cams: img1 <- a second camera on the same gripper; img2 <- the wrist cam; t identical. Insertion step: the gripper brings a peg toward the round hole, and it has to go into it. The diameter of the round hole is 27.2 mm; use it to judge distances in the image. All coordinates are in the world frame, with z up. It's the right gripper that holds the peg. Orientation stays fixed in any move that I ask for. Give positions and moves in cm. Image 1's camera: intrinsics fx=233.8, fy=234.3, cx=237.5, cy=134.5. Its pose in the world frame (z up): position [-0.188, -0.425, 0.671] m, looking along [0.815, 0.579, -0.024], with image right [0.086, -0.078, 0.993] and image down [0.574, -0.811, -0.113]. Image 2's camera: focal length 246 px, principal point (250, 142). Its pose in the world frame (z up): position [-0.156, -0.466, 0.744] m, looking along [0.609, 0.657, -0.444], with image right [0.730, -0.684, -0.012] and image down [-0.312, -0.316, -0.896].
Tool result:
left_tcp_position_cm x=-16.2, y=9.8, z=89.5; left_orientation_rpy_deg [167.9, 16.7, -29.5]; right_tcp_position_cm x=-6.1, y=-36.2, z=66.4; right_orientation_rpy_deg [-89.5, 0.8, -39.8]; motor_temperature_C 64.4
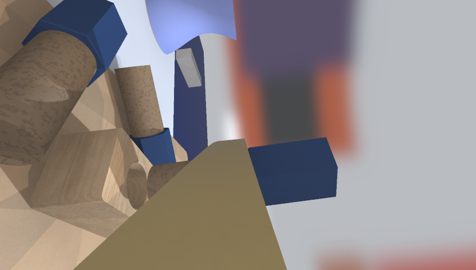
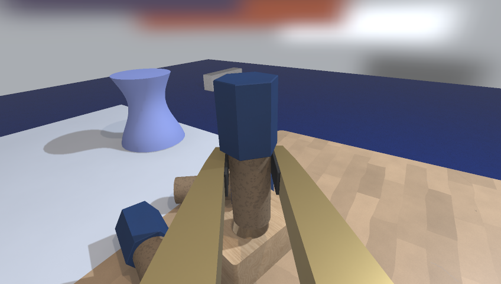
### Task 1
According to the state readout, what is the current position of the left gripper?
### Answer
x=-16.2, y=9.8, z=89.5
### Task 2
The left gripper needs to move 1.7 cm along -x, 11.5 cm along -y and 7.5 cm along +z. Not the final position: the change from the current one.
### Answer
x=-1.7, y=-11.5, z=7.5
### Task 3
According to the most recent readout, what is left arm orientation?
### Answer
[167.9, 16.7, -29.5]
